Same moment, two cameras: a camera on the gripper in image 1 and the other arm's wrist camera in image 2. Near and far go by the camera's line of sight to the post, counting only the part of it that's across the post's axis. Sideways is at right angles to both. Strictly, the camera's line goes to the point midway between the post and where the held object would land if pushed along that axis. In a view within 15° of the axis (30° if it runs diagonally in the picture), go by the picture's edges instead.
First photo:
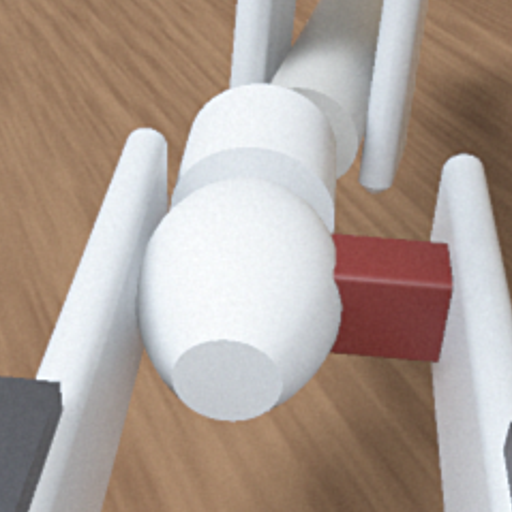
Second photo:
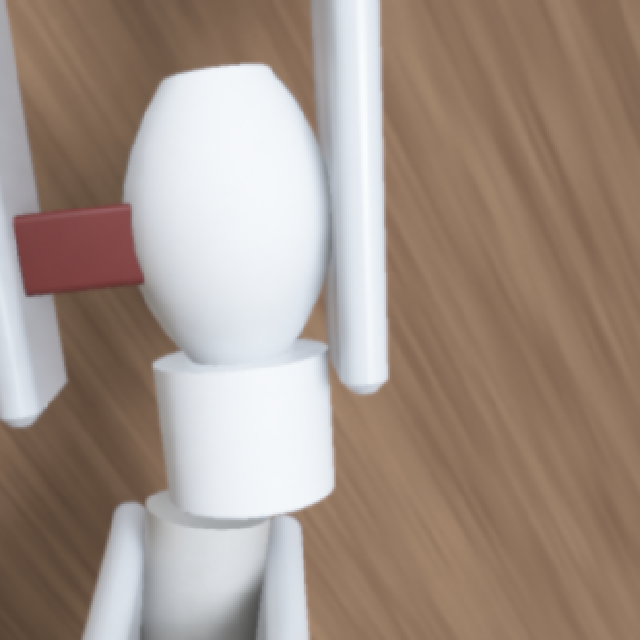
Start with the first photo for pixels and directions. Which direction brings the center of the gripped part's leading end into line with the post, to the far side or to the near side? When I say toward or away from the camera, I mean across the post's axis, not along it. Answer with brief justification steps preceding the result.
The first photo: leading end at (262, 149), post at (302, 138)
The second photo: leading end at (251, 491), post at (208, 507)
Let g be the gap along the axis, d the offset away from the first photo's camera, and s the offset to the right in the first photo
s ≈ -3.5 mm
In the first photo it looks 3.1 mm out along the axis: 0.52 g + 0.86 d + 0.03 s = 3.1
In the second photo it looks 2.0 mm out along the axis: 0.94 g + 0.32 d + 0.11 s = 2.0
Solving: g = 1.6 mm, d = 2.8 mm
So: near side
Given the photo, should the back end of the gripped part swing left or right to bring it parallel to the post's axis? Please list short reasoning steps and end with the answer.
Leading end at (262, 149)
30 mm back along its center line: (236, 319)
If it were straight, that would be at (178, 308)
The difference has a component of 57.3 px right
At about 11.16 px/mm, that's 57.3 / 11.16 = 5.1 mm
Its back end leans asin(5.1 / 30) = 10° that way, so its leading end points left
So: left
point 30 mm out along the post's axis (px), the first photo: (228, 294)
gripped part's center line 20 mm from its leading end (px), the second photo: (233, 289)
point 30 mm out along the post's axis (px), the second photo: (235, 189)
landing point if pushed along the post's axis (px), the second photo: (249, 506)
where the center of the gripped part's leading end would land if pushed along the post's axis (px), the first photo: (266, 142)
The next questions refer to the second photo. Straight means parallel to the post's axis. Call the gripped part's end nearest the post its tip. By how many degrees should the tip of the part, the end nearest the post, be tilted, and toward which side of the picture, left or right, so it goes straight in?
10° to the left
